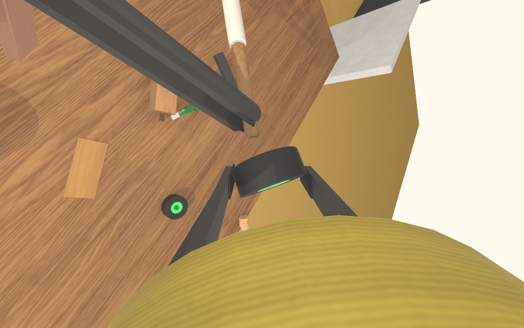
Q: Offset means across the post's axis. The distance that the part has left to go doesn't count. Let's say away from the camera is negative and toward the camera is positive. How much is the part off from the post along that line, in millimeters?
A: -4.4 mm

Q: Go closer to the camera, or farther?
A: Closer.

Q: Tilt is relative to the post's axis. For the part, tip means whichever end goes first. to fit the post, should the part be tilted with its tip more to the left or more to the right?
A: right

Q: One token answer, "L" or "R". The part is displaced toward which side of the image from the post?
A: R

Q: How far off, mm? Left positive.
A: -4.7 mm
